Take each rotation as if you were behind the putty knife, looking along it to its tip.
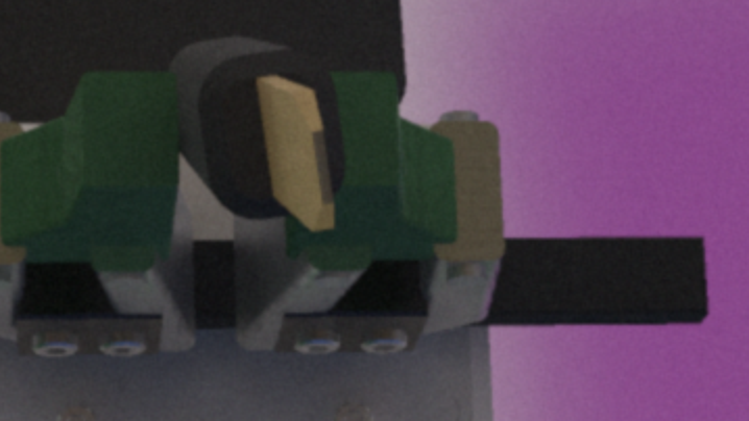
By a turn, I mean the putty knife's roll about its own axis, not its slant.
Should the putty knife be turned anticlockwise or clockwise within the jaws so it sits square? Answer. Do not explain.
anticlockwise
